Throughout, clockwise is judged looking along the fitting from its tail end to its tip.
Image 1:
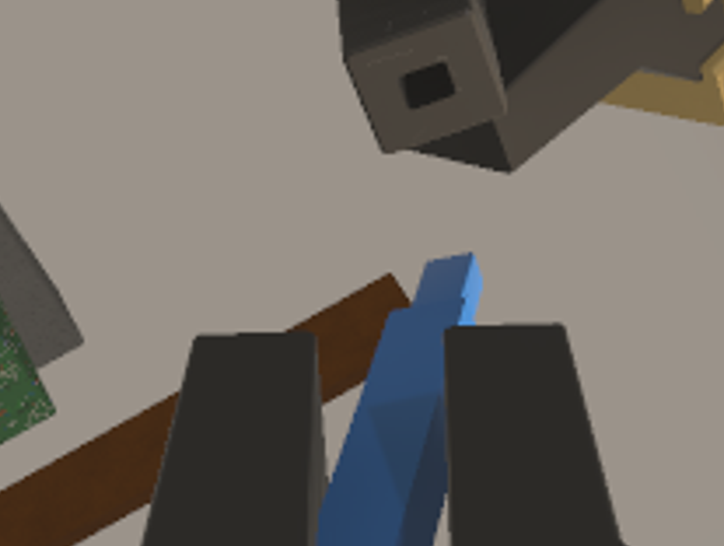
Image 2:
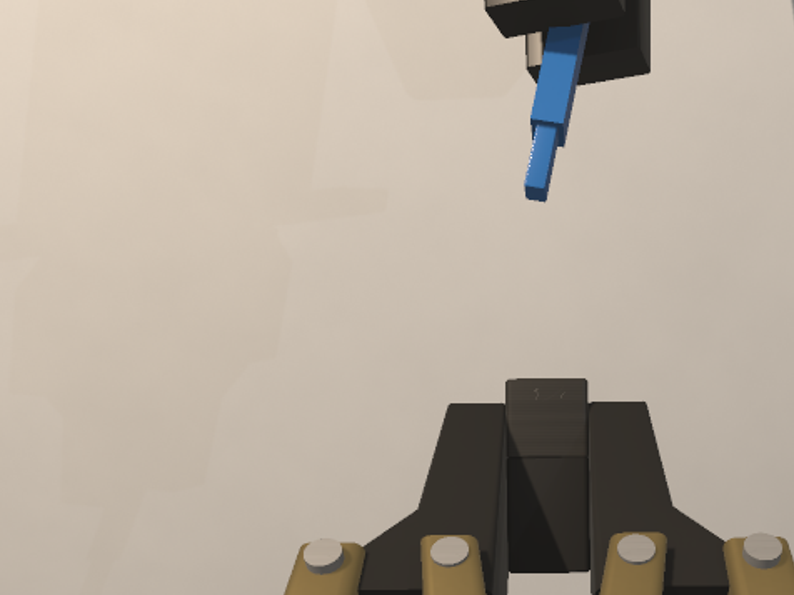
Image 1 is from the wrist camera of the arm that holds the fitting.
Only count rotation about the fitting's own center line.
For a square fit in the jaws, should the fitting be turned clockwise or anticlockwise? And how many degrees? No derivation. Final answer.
15° clockwise
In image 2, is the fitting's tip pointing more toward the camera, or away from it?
toward
